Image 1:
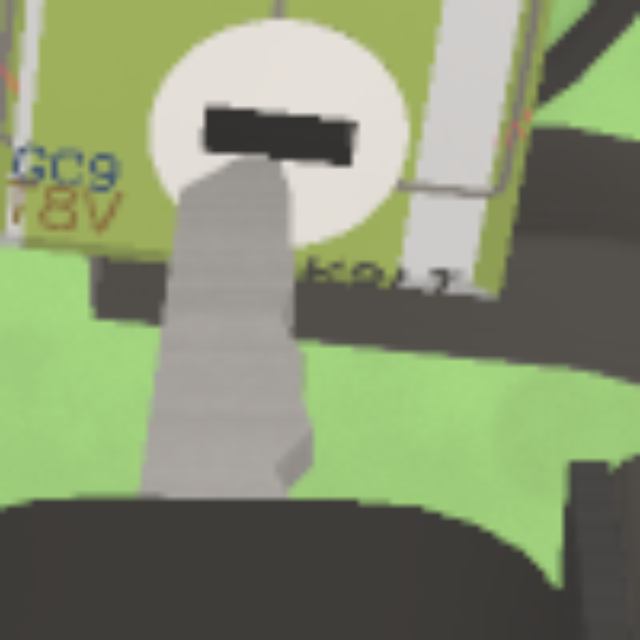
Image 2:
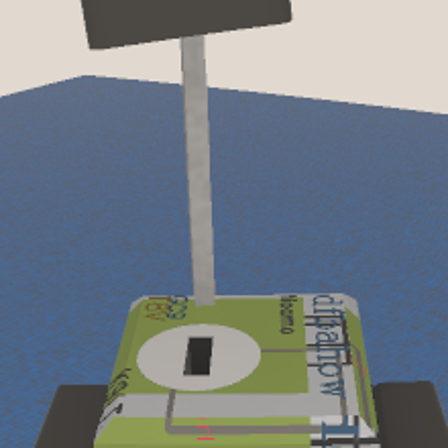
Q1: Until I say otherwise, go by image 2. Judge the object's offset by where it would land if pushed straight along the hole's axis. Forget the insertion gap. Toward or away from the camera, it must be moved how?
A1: Toward the camera
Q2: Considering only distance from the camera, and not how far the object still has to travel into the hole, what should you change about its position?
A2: Move it closer to the camera
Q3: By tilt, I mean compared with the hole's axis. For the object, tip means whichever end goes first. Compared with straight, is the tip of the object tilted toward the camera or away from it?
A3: The tip is tilted 2.1° toward the camera.
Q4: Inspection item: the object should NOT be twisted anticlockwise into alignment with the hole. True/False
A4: True
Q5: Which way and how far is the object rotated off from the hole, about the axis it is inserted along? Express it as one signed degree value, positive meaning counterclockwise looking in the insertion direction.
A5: +7.6°
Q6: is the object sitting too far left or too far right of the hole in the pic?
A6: too far right
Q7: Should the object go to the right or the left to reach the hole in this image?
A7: The left
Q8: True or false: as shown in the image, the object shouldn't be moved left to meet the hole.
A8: False
